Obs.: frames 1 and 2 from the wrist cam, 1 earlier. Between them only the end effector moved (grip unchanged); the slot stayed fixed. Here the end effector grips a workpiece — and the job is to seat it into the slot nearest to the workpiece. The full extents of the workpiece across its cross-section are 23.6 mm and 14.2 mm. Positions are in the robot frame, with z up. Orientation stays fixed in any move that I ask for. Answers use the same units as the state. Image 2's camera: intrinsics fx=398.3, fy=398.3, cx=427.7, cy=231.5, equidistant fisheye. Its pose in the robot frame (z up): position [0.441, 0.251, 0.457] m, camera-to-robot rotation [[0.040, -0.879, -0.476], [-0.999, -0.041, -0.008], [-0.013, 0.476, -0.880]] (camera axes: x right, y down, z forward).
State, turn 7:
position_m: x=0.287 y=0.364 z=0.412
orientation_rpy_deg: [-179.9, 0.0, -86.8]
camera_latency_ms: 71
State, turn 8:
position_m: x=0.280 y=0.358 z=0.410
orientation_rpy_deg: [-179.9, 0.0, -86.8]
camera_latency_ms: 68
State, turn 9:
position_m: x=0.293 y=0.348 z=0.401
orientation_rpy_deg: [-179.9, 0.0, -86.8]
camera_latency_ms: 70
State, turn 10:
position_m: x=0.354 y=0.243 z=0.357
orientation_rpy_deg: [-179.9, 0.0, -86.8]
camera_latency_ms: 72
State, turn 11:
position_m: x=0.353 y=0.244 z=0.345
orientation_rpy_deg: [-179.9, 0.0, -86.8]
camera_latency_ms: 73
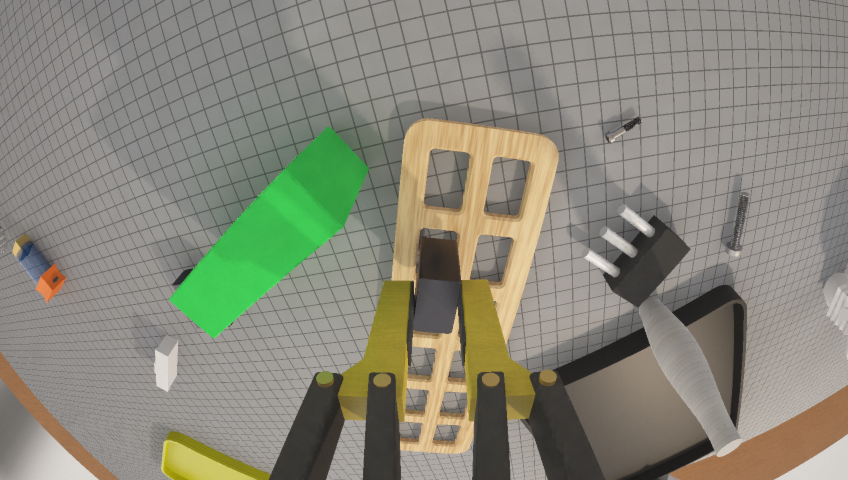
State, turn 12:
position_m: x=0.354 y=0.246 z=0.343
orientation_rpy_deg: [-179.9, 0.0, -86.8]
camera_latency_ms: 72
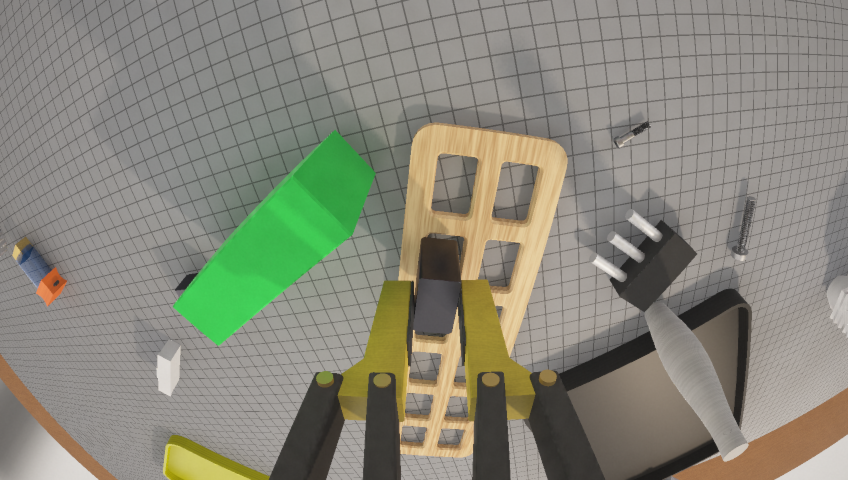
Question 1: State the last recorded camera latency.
72 ms
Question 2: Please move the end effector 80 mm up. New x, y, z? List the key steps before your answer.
Now at x=0.354 y=0.246 z=0.343
Move by x=0.000 y=0.000 z=0.080
x: 0.354 + 0.000 = 0.354
y: 0.246 + 0.000 = 0.246
z: 0.343 + 0.080 = 0.423
Answer: x=0.354 y=0.246 z=0.423
